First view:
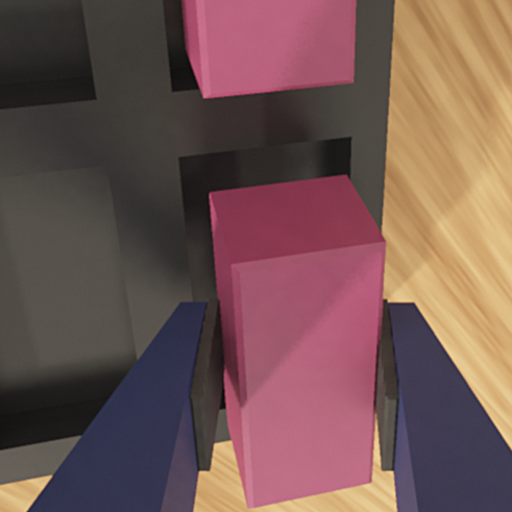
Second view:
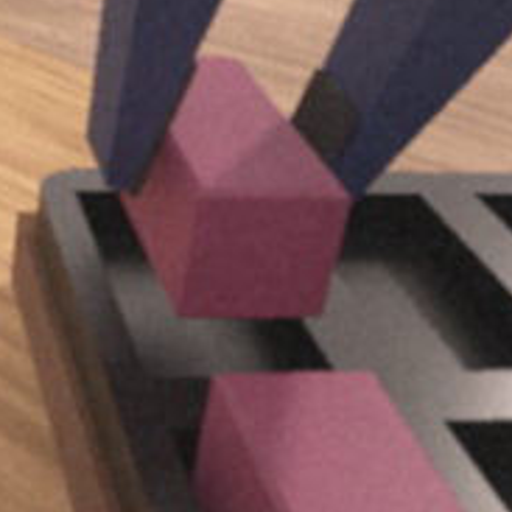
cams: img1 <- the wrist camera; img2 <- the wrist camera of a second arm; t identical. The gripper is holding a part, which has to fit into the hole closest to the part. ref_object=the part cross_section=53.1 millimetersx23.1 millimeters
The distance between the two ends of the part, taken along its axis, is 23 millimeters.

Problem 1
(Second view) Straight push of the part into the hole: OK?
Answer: Yes. It's lined up and straight, so guide it straight in.
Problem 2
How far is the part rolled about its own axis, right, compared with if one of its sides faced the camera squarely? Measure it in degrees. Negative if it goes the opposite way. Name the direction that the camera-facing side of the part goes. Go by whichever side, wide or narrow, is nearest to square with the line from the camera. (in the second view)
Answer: +21
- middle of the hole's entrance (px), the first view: (271, 286)
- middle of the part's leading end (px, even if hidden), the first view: (281, 306)
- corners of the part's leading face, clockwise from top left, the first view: (214, 193), (339, 177), (334, 397), (231, 416)
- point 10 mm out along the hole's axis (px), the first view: (283, 318)
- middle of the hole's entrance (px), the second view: (190, 271)
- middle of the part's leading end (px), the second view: (200, 234)
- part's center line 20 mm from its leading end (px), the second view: (219, 128)
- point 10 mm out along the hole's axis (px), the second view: (199, 222)
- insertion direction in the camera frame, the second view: [-0.08, 0.89, 0.45]
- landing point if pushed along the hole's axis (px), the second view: (193, 276)
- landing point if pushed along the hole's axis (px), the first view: (271, 279)
